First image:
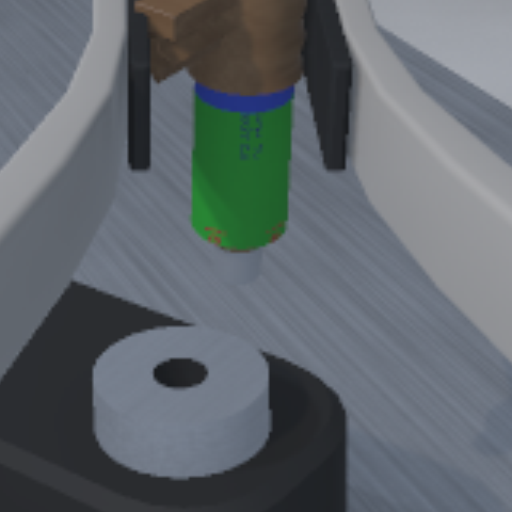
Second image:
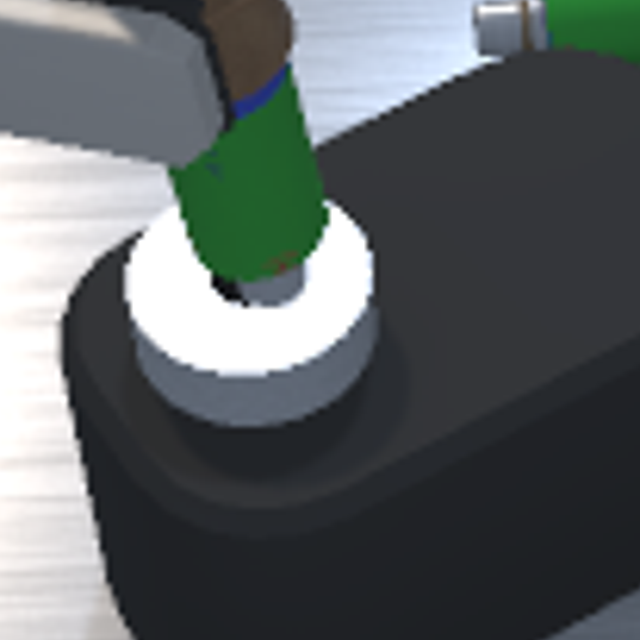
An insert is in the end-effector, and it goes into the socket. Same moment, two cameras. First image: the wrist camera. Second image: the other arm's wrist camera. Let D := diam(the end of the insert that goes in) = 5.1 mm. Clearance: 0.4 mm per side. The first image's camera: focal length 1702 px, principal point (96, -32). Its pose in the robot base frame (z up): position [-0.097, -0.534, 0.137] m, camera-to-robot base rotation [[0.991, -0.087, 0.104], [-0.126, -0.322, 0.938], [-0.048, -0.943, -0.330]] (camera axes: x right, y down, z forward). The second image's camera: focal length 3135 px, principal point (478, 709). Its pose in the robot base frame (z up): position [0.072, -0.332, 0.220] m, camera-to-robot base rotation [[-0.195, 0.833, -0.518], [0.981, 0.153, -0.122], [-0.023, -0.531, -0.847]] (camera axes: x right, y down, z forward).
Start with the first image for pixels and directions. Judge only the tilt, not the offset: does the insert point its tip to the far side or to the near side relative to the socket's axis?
Far side
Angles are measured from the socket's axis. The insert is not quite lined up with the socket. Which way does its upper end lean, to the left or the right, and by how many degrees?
To the right, 3°
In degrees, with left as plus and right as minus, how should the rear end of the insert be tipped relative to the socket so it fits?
+3°
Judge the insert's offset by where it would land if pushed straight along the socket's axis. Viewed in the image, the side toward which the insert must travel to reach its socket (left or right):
Left
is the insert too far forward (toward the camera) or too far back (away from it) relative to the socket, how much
too far back, 5.5 mm
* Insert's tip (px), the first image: (236, 271)
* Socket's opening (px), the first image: (180, 373)
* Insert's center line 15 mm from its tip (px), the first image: (241, 148)
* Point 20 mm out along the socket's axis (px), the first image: (173, 200)
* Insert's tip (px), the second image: (274, 281)
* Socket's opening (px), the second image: (248, 276)
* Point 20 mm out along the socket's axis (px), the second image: (224, 88)
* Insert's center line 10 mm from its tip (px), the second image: (248, 188)
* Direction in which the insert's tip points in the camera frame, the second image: [0.13, 0.52, 0.85]
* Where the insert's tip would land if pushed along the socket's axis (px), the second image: (283, 358)
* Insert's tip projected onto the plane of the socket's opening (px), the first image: (238, 343)
